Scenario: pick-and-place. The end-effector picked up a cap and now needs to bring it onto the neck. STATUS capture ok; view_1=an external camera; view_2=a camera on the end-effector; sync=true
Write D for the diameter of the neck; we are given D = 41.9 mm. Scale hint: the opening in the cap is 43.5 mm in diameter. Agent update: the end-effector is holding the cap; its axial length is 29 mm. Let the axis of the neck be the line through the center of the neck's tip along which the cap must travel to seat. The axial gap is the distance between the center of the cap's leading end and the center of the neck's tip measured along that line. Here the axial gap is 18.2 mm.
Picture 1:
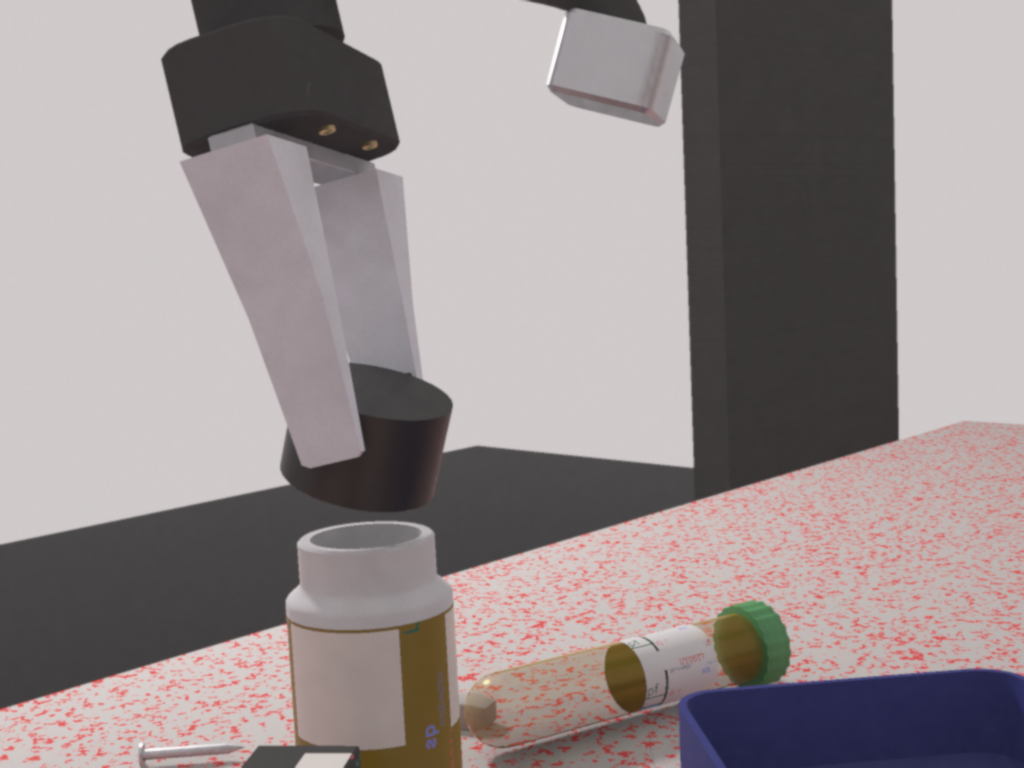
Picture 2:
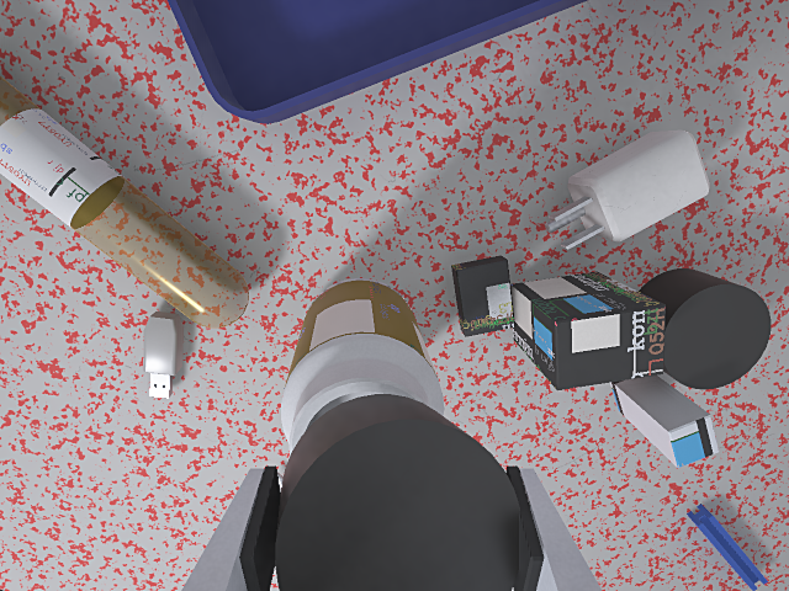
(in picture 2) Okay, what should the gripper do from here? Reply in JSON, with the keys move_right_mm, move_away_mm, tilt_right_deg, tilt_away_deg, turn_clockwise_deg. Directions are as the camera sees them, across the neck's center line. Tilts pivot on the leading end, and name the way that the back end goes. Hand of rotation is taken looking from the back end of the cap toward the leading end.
{"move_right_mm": -3.2, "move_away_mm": -0.5, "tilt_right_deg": -7, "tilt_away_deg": 17, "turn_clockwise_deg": 0}
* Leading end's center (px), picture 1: (357, 479)
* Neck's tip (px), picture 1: (366, 535)
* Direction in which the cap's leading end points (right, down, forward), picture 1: [-0.22, 0.93, 0.29]
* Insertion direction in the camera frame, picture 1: [0.05, 0.99, 0.11]
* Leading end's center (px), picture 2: (379, 490)
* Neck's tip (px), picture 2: (364, 447)
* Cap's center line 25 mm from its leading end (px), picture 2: (400, 536)
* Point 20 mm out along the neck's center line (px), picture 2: (366, 494)
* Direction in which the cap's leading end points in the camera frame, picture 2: [-0.18, 0.01, 0.98]
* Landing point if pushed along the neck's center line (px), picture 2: (376, 448)
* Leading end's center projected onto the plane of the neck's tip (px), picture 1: (361, 538)
